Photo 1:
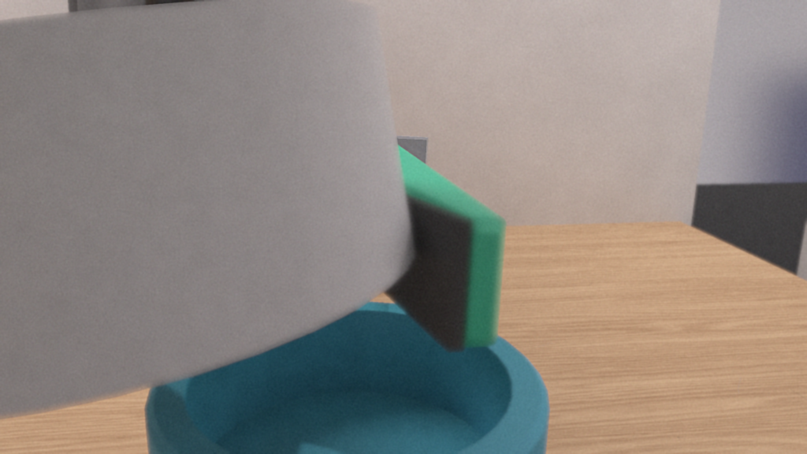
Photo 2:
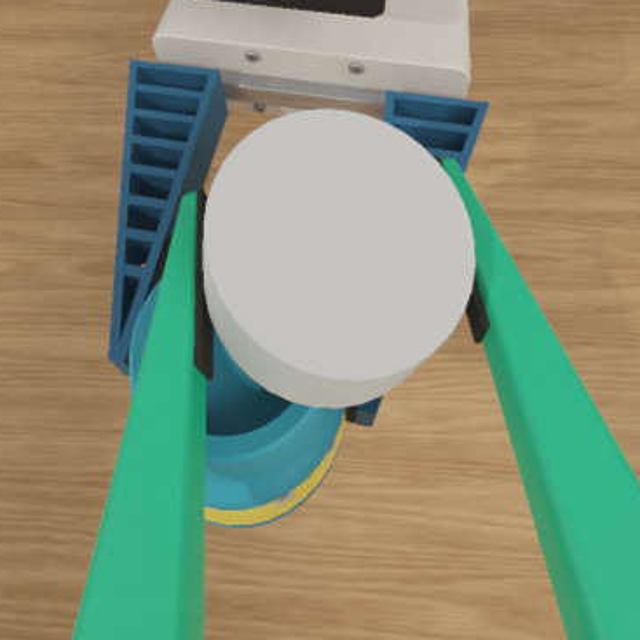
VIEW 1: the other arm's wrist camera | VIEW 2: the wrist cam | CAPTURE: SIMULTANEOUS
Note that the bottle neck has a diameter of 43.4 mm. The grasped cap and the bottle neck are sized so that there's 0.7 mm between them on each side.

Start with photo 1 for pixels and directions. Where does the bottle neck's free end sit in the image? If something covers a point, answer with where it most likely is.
[350, 374]
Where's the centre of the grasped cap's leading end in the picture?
[149, 293]
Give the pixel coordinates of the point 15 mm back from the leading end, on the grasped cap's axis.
[110, 127]
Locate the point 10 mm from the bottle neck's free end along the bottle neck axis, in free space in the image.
[350, 290]
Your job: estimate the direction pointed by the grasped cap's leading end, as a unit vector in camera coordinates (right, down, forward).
[0.16, 0.97, 0.19]
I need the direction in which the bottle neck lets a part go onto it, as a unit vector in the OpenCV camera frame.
[-0.02, 0.96, 0.28]
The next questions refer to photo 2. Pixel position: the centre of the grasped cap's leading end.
[322, 266]
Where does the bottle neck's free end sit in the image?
[232, 335]
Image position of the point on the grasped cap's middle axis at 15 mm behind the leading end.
[335, 236]
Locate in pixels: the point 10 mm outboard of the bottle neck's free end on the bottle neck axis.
[227, 313]
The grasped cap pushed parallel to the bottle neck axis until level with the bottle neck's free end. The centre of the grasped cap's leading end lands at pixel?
[322, 298]
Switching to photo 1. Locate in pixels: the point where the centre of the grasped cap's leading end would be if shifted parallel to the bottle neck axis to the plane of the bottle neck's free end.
[161, 428]
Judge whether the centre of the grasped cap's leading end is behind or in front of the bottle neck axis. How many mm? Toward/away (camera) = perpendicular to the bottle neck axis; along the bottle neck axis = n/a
in front, 7 mm
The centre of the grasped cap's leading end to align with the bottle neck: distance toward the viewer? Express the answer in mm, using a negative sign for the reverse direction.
-7
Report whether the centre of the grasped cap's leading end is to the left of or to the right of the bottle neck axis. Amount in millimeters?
left, 19 mm
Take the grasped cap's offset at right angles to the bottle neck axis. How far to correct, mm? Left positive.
-19 mm
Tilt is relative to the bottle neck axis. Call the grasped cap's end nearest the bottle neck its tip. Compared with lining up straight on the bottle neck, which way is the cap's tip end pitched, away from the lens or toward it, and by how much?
Toward the lens, 7°
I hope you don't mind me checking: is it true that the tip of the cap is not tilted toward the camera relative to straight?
No
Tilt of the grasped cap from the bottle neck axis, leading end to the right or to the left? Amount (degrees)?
right, 9°
